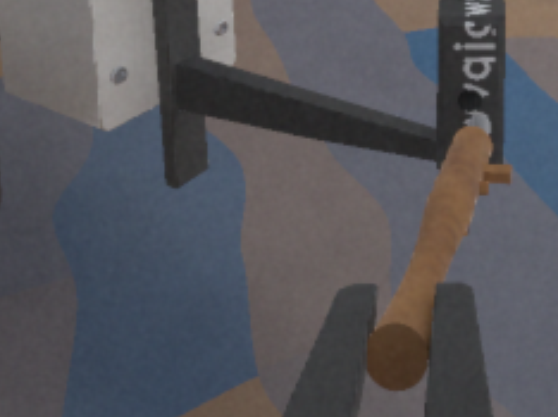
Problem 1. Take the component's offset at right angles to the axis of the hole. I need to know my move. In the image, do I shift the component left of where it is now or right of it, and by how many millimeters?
Left of it, 2 mm

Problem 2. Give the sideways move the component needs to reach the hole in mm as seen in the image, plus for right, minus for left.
-2 mm

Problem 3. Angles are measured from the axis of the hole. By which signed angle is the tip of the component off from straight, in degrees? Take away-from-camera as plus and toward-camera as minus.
+11.9°

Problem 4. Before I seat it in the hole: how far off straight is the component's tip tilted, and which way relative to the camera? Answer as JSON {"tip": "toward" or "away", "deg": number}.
{"tip": "away", "deg": 11.9}

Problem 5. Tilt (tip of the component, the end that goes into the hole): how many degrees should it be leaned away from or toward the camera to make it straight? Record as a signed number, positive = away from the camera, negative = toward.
-11.9°

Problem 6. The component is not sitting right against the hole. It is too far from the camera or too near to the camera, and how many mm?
Too far from the camera, by 3 mm.

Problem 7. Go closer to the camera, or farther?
Closer.

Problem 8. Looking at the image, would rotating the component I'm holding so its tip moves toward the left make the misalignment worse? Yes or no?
No

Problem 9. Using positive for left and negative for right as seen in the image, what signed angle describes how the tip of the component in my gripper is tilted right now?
-7.5°
